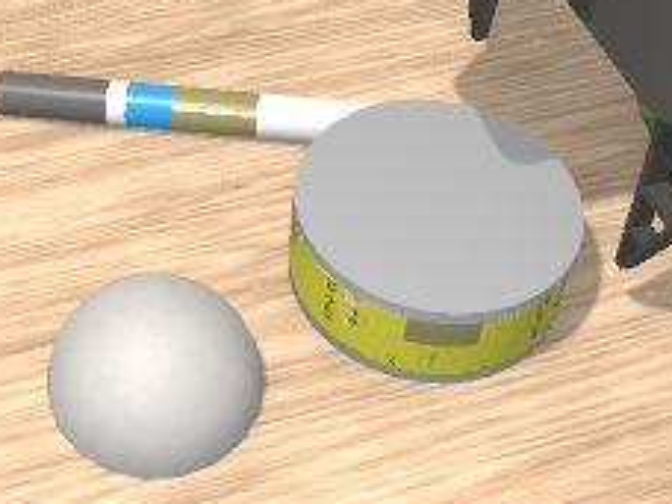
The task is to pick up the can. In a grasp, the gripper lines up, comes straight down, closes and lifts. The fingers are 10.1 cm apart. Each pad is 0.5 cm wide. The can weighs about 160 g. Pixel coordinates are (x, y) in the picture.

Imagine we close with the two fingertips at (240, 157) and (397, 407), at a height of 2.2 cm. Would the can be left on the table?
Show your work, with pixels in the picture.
Way in: clear.
The fingers overlap it by 1.3 cm from their tips.
They meet a corner or a slope.
That's too steep for friction to hold.
Answer: Yes.
